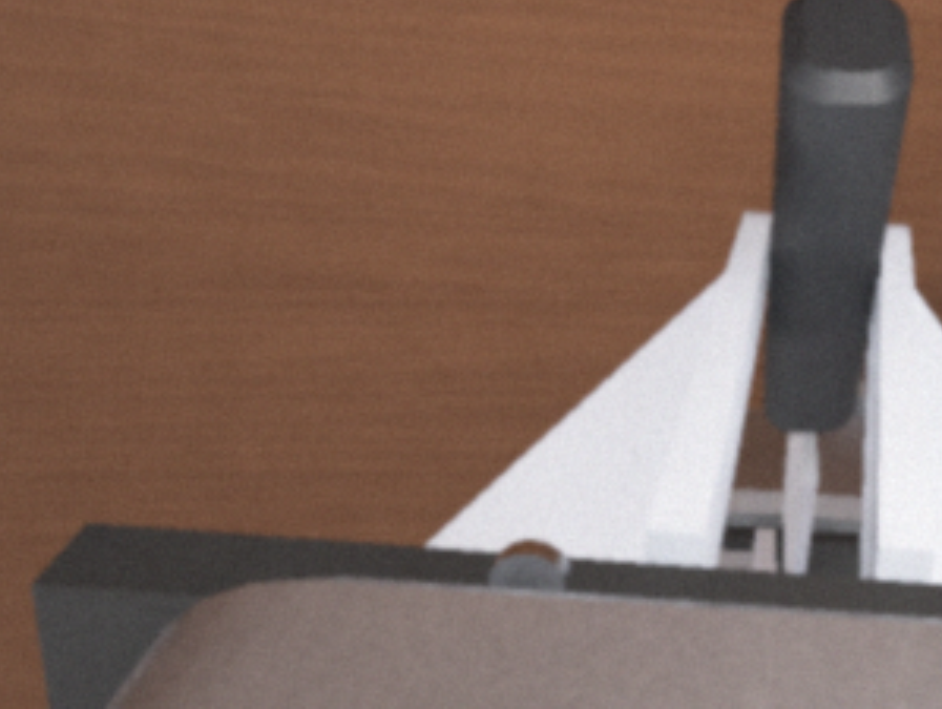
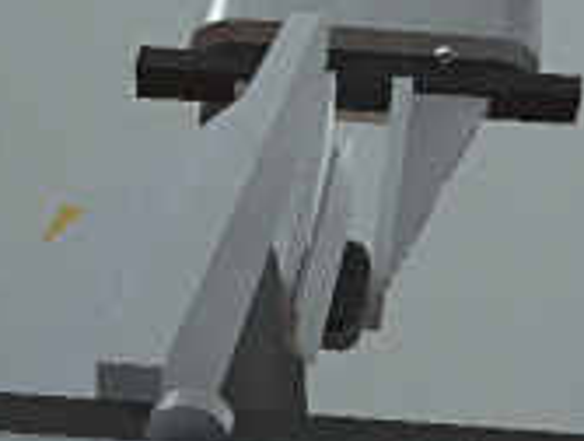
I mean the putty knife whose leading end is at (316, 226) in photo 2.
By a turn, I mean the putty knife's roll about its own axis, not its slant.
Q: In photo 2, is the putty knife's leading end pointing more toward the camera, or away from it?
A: toward
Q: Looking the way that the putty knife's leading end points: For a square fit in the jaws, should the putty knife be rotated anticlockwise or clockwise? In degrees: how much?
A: clockwise, 7°
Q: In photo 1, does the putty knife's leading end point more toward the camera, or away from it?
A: away
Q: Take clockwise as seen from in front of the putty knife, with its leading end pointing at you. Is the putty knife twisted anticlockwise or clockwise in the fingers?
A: clockwise
